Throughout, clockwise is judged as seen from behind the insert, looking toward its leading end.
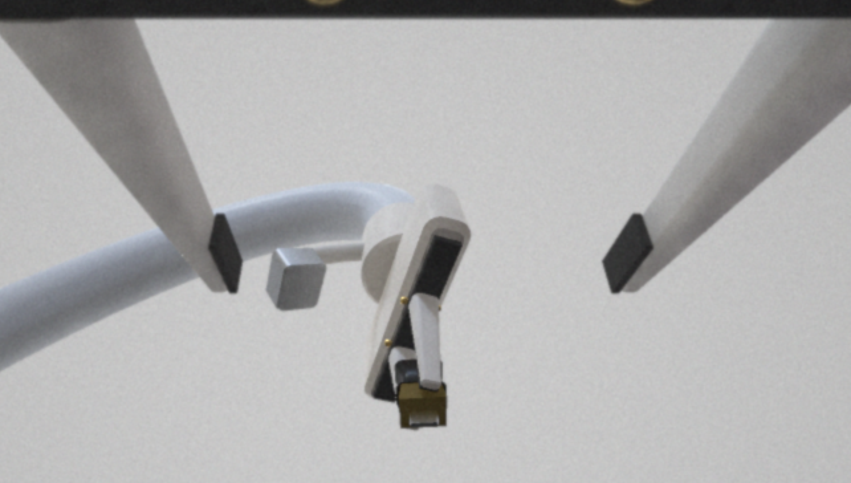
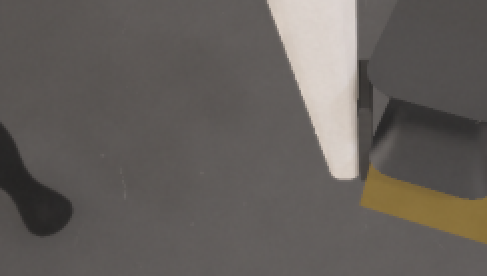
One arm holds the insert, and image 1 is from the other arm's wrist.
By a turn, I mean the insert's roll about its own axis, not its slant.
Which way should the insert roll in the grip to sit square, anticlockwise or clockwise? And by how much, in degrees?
Anticlockwise, 19.6°
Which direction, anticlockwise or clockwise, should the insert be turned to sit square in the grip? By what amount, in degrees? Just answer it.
Anticlockwise, 19.6°
